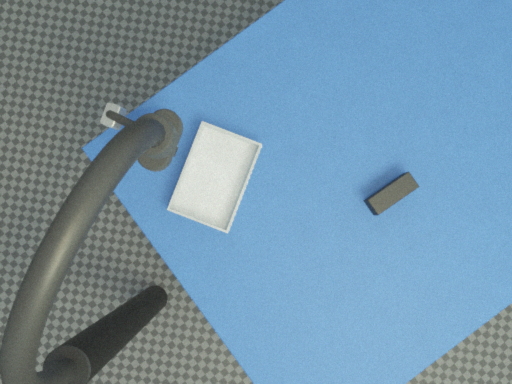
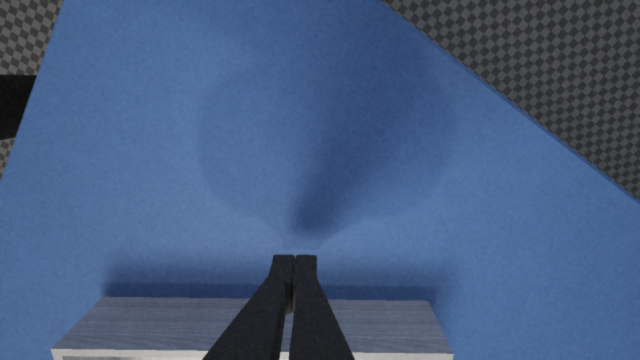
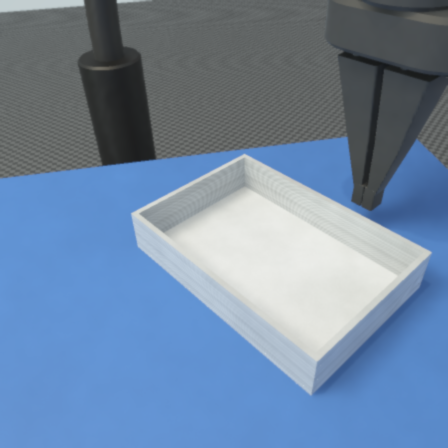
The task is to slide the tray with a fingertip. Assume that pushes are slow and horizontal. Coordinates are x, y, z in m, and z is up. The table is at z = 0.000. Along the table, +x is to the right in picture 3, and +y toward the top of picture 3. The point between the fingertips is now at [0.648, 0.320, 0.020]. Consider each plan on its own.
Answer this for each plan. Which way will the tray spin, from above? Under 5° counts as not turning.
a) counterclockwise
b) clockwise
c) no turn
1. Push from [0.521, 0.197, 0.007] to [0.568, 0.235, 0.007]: a
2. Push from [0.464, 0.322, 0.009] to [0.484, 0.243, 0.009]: a
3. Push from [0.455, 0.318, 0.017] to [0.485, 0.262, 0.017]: a
